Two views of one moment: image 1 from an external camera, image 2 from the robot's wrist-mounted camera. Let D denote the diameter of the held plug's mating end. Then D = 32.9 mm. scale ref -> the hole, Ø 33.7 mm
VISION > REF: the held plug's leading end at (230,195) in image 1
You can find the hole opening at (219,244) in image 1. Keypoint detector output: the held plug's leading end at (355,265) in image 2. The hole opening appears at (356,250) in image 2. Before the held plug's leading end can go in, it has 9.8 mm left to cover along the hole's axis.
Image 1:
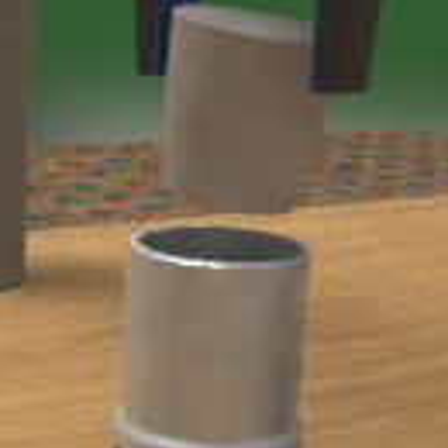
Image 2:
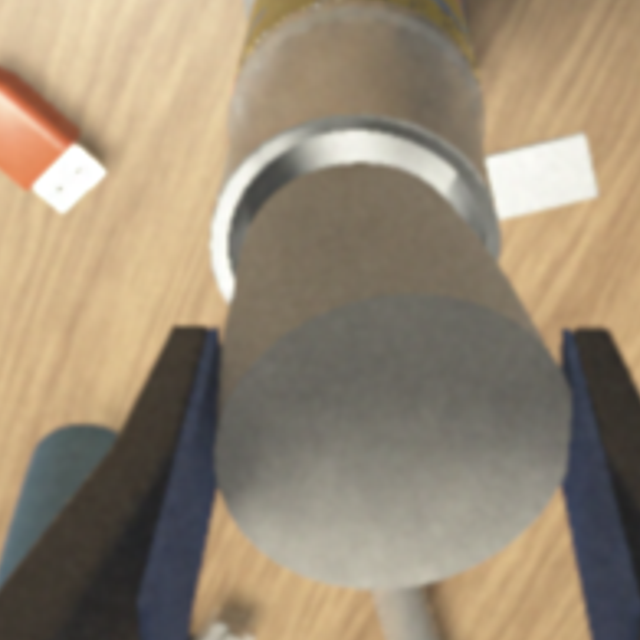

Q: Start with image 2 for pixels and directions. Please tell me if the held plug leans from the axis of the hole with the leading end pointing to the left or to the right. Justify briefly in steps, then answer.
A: Leading end at (355,265)
30 mm back along its center line: (389,415)
If it were straight, that would be at (353,416)
The difference has a component of 35.7 px to the right
At about 10.03 px/mm, that's 35.7 / 10.03 = 3.6 mm
Its tail end leans asin(3.6 / 30) = 7° that way, so its leading end points to the left
Answer: Left

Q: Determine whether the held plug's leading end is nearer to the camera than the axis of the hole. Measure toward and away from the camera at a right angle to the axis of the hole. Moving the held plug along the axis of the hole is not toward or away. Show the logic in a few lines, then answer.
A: Image 2: leading end at (355,265), hole at (356,250)
Image 1: leading end at (230,195), hole at (219,244)
Let g be the gap along the axis, d the offset away from image 2's camera, and s the offset to the right in image 2
s ≈ -0.1 mm
In image 2 it looks 1.8 mm out along the axis: 0.49 g + 0.87 d = 1.8
In image 1 it looks 10.2 mm out along the axis: 0.98 g - 0.18 d - 0.11 s = 10.2
Solving: g = 9.8 mm, d = -3.4 mm
Answer: Yes

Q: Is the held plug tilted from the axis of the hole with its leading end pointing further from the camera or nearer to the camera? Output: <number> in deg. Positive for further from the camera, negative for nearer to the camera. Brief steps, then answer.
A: Leading end at (355,265)
30 mm back along its center line: (389,415)
If it were straight, that would be at (353,416)
The difference has a component of 0.2 px further from the camera
At about 8.24 px/mm, that's 0.2 / 8.24 = 0.0 mm
Its tail end leans asin(0.0 / 30) = 0° that way
Answer: 0
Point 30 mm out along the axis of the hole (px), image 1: (228,98)
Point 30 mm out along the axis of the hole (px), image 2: (355,386)
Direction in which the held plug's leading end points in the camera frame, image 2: [-0.13, -0.41, 0.90]
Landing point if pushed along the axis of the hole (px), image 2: (355,227)
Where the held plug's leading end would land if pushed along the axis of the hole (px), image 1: (227,241)

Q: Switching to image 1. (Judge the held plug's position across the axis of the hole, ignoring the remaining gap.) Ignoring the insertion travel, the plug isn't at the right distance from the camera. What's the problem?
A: It's too far from the camera.

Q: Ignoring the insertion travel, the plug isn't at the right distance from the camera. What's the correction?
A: Bring it closer to the camera.
